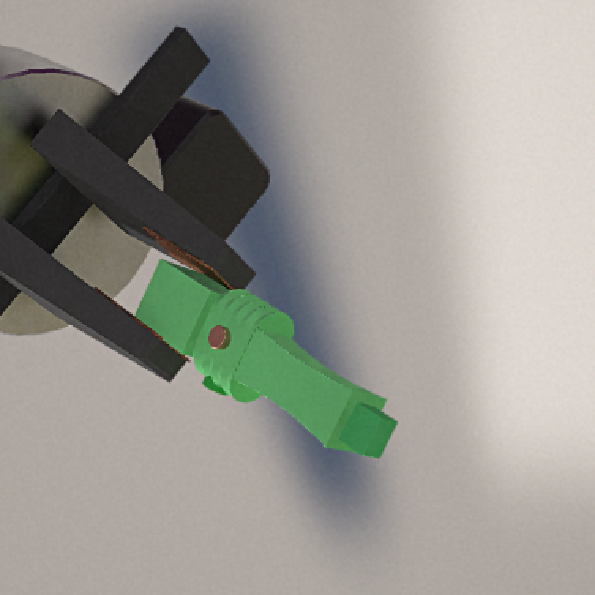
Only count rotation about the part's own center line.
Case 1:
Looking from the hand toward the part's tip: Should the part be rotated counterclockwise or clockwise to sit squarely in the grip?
counterclockwise

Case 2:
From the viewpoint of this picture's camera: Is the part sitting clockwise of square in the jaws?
no

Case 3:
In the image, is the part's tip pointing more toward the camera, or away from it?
toward

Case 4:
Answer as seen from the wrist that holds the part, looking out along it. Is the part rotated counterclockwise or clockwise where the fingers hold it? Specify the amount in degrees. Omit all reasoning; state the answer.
clockwise, 18.4 deg

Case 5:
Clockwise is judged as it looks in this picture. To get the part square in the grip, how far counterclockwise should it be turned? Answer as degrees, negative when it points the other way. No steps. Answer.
-18.4
